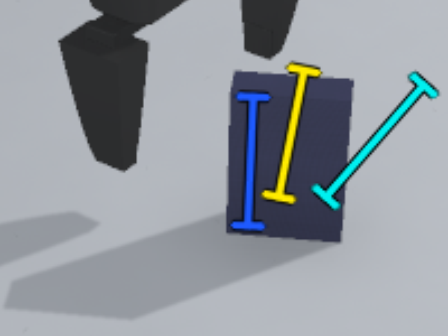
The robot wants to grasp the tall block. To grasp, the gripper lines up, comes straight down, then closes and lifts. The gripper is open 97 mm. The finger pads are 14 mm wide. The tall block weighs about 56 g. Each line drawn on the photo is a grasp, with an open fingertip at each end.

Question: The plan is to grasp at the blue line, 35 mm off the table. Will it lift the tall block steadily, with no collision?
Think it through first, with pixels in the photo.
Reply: Open fingertips: (247, 225) and (253, 96)
Way in: clear.
The fingers overlap it by 38 mm from their tips.
Width at the pads: 17 mm
Once gripped, the pads press on it head-on.
Weight: about 56 g
Center of mass: (288, 158), 16 mm horizontally from the middle of where it's gripped
The pads can hold that.
Answer: Yes.
